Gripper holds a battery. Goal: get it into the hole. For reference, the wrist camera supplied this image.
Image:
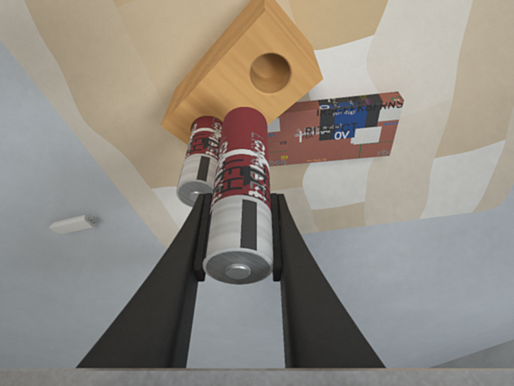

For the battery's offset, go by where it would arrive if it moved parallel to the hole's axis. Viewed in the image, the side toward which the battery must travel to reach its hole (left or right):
Right

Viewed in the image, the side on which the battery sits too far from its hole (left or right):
Left

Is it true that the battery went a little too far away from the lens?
Yes

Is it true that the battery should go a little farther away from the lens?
No
